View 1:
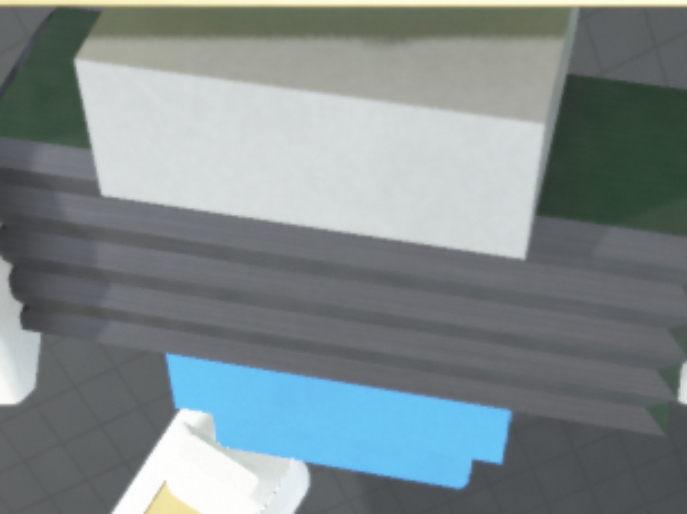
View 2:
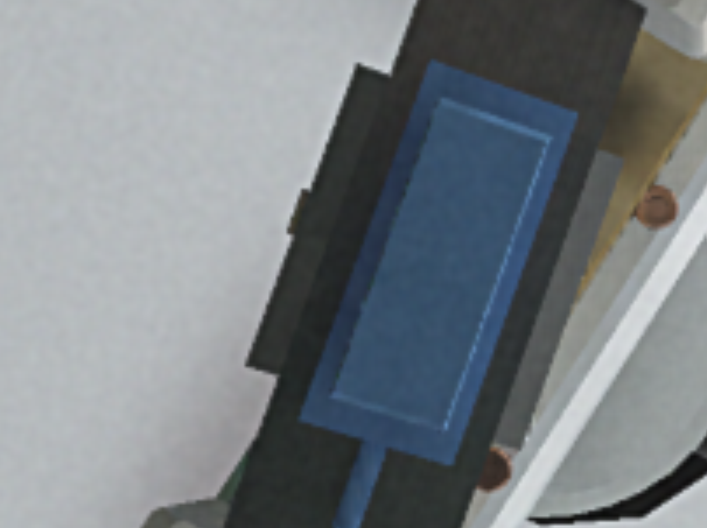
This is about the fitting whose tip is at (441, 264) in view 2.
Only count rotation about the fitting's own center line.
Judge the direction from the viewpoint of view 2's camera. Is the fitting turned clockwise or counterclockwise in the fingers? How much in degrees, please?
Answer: 13° counterclockwise
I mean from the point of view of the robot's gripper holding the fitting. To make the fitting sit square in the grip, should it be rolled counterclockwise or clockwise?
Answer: counterclockwise
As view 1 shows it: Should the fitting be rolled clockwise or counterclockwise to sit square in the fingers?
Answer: counterclockwise
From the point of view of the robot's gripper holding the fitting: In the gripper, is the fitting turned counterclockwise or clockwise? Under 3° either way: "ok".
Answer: clockwise
